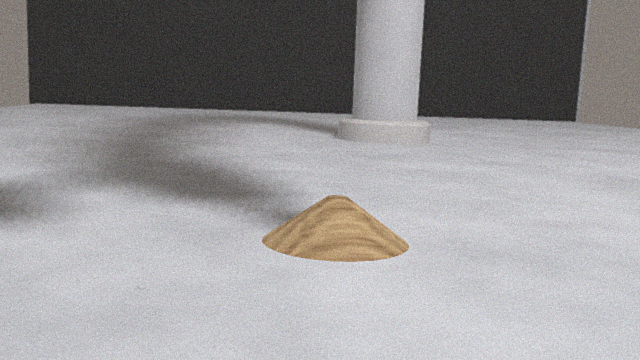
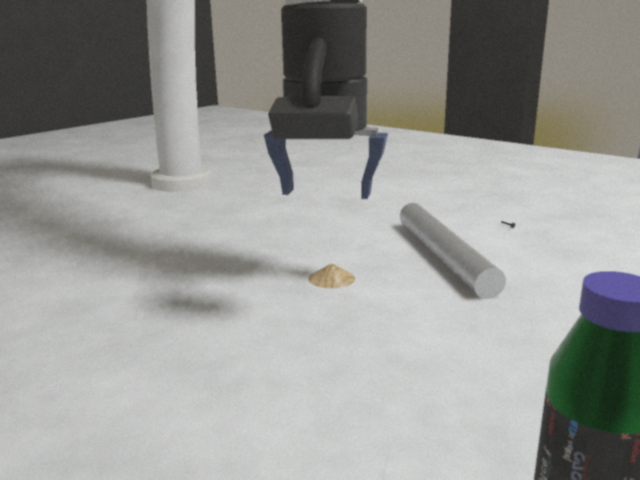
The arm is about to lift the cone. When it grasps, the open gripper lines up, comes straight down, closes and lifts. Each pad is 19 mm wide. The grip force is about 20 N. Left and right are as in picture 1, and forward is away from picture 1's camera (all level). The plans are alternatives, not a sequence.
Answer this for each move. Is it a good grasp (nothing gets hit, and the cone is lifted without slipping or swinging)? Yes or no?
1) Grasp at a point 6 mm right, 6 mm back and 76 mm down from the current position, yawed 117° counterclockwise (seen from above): No
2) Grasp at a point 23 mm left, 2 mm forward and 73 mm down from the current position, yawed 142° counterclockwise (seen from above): No
